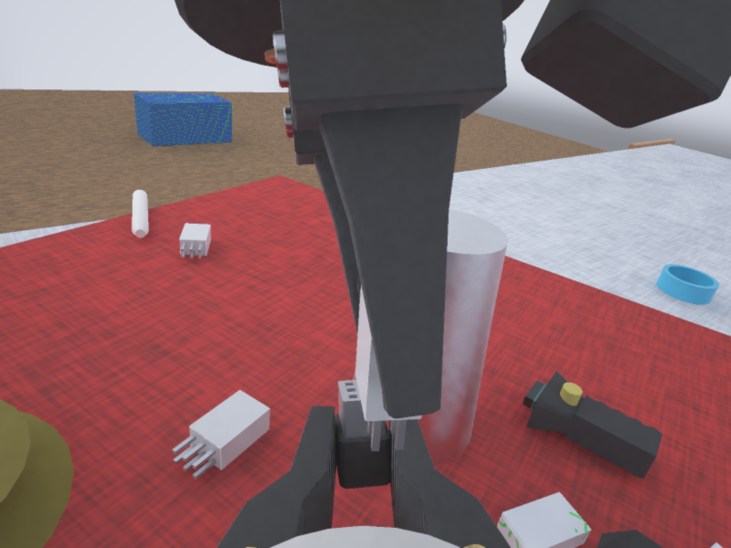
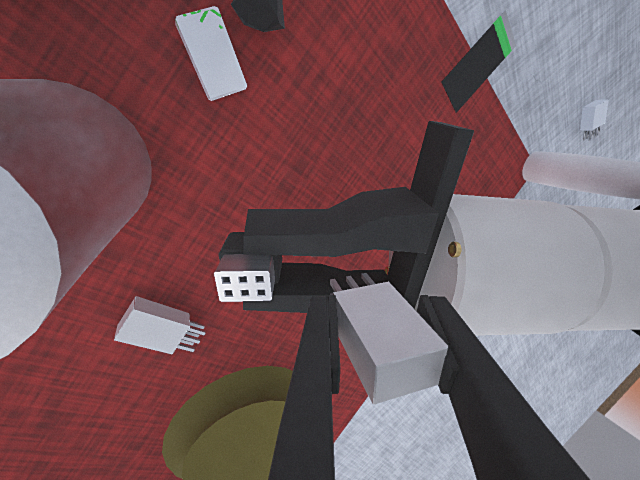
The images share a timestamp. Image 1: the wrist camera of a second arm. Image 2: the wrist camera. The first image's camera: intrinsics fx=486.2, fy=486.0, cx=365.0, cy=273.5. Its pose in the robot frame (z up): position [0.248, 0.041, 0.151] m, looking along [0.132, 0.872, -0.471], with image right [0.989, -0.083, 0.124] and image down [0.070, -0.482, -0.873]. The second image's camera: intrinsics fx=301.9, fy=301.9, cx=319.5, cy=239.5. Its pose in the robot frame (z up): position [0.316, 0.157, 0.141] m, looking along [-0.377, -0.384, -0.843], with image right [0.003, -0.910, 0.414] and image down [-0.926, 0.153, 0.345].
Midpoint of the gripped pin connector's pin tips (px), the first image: (382, 431)
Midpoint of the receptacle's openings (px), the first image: (360, 389)
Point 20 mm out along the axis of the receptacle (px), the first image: (358, 319)
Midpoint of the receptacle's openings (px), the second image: (243, 286)
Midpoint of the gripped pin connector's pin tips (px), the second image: (348, 285)
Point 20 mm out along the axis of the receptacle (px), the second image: (228, 335)
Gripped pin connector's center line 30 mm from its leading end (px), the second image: (399, 359)
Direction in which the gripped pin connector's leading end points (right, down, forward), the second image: [-0.29, -0.41, 0.87]
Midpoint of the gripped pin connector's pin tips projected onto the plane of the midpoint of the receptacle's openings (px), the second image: (347, 281)
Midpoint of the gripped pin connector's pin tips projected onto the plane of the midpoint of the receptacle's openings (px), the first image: (382, 439)
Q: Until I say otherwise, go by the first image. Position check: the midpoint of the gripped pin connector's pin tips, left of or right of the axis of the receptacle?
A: Right
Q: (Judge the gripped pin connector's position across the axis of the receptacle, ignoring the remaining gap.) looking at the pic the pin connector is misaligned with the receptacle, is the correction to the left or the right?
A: to the left
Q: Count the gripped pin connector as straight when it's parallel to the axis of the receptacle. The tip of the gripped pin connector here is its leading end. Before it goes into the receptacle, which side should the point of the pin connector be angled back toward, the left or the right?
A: It should be angled back toward the right.
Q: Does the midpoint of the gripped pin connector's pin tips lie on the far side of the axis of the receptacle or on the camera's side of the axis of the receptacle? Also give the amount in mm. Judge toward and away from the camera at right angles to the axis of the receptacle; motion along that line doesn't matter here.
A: Camera's side, 32 mm
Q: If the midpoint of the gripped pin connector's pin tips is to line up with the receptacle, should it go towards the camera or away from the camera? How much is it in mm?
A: Away, 32 mm
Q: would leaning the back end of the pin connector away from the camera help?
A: yes
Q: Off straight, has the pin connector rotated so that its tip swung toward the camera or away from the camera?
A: Away from the camera
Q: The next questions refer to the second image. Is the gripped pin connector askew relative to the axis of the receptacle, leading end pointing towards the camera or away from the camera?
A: Away
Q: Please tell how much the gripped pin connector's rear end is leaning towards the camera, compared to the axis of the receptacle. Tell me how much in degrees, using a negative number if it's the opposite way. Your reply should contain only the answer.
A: 4.2
